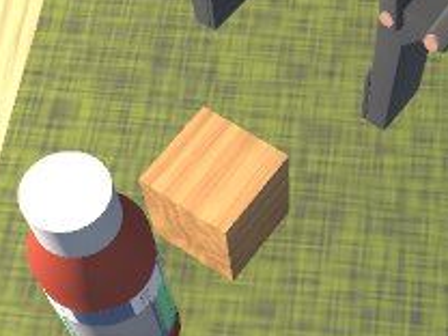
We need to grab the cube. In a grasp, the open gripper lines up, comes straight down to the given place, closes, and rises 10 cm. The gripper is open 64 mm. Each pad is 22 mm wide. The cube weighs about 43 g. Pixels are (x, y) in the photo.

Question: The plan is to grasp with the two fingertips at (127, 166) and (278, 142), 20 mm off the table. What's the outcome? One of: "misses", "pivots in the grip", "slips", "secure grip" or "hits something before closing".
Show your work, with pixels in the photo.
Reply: Way in: clear.
The fingers overlap it by 21 mm from their tips.
They meet a corner or a slope.
That's too steep for friction to hold.
Answer: slips
